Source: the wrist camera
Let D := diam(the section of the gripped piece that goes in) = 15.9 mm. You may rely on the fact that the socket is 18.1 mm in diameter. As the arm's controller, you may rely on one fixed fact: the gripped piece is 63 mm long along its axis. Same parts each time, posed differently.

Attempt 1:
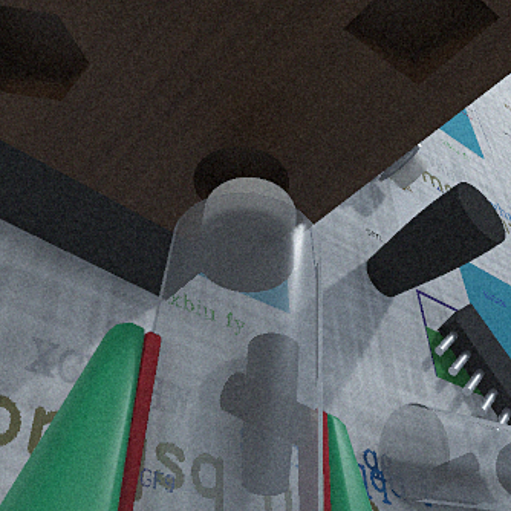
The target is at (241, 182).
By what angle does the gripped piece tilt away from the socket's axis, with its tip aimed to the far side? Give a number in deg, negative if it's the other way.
1
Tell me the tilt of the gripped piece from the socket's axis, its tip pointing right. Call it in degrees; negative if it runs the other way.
2
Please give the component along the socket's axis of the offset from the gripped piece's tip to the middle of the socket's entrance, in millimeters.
9.5 mm

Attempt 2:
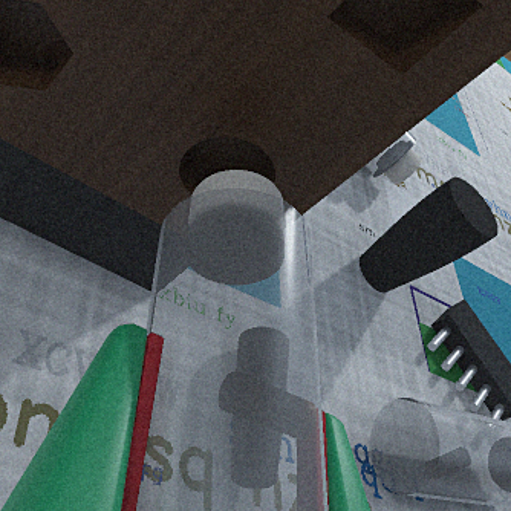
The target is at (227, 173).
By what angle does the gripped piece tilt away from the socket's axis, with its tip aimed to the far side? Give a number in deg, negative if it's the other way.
-1
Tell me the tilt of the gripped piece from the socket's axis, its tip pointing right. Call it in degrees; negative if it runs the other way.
-2
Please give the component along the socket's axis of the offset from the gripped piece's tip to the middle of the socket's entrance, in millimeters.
10.3 mm

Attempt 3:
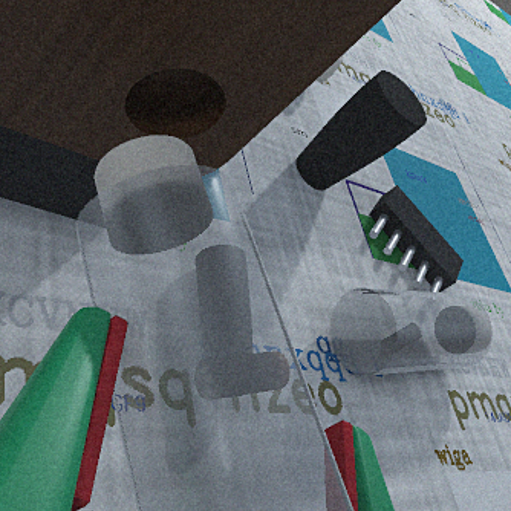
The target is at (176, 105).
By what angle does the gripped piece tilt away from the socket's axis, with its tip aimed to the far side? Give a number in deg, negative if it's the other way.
-8
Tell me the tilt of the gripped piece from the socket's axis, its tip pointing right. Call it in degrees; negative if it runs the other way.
-11
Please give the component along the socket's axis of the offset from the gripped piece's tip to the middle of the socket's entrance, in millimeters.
17.1 mm

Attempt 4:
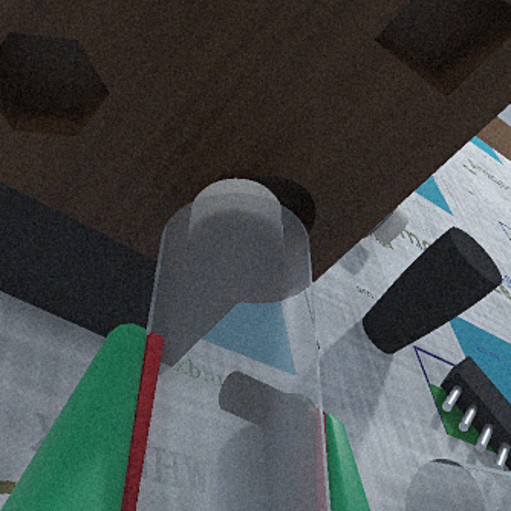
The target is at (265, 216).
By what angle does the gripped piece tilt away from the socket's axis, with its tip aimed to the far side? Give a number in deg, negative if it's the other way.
-4
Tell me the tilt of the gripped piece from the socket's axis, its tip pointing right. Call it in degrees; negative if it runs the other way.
4
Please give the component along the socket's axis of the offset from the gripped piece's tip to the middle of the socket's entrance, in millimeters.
0.9 mm

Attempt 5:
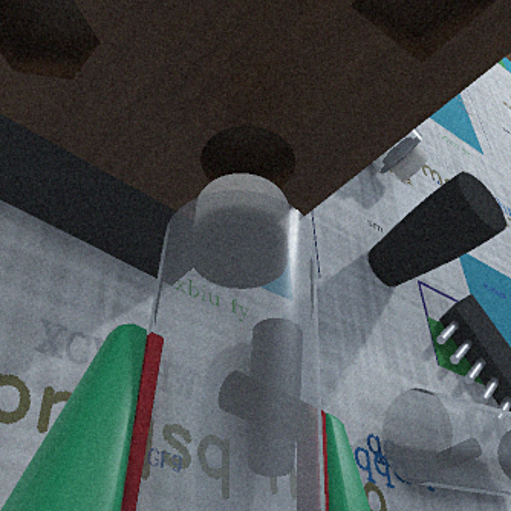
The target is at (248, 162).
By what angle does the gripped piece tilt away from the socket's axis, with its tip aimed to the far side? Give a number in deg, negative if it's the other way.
0
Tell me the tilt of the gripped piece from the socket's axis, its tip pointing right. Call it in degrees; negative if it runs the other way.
0
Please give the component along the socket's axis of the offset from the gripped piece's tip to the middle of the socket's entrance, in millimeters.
13.5 mm

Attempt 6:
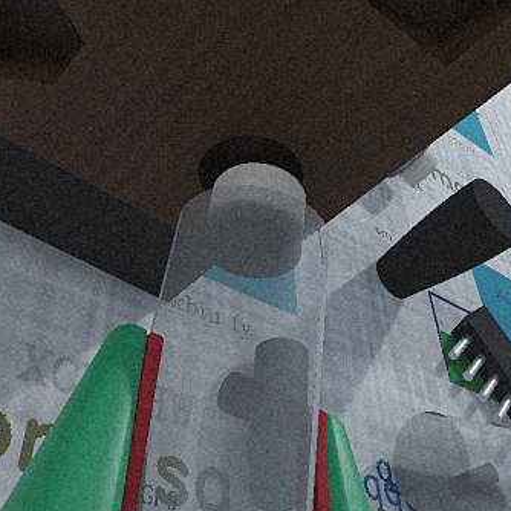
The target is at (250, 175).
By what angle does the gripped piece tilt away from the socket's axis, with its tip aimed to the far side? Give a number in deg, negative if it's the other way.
-6
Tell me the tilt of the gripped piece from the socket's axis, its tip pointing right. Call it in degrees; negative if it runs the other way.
5
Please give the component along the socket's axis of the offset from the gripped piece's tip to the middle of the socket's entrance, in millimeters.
2.9 mm

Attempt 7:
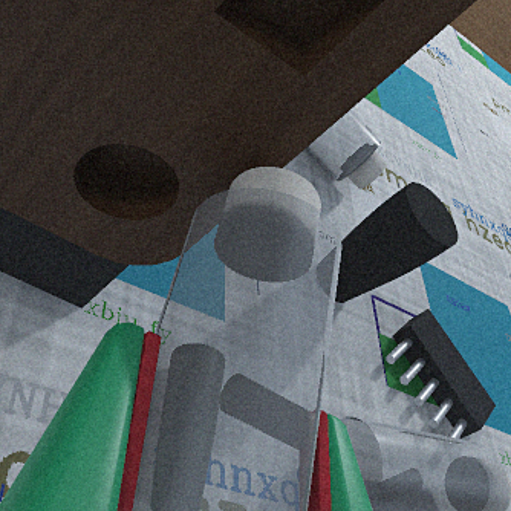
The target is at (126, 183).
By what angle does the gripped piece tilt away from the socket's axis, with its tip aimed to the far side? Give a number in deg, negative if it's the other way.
-6
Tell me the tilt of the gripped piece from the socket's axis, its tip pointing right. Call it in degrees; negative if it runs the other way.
8
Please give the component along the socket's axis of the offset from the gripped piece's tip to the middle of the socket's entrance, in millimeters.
1.5 mm

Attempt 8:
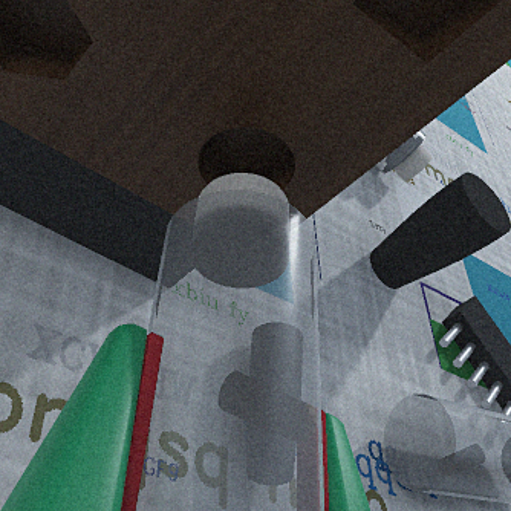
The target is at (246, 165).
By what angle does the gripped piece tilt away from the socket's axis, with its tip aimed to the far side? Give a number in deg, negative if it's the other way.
0
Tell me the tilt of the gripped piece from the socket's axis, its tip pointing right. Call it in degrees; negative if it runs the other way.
0
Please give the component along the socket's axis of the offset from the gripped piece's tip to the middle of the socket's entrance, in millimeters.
10.2 mm
